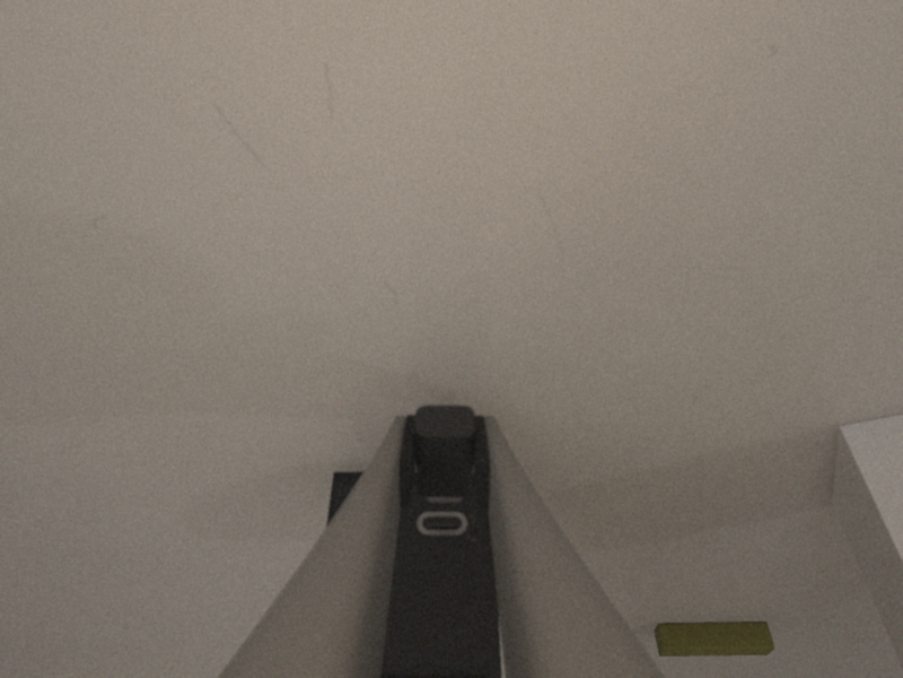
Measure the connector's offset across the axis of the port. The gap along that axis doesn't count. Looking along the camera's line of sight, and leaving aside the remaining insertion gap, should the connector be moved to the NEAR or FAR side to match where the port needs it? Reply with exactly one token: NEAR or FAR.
NEAR
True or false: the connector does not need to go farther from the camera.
True
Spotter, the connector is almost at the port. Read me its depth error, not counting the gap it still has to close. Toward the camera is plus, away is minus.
-2.8 mm
